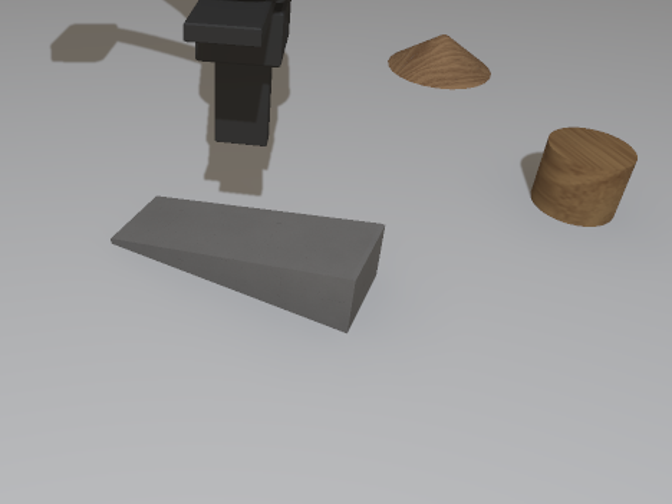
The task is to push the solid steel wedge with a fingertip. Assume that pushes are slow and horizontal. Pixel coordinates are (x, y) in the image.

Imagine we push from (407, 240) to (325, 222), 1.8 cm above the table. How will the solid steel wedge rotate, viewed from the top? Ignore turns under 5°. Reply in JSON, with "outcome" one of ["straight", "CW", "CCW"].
{"outcome": "straight"}
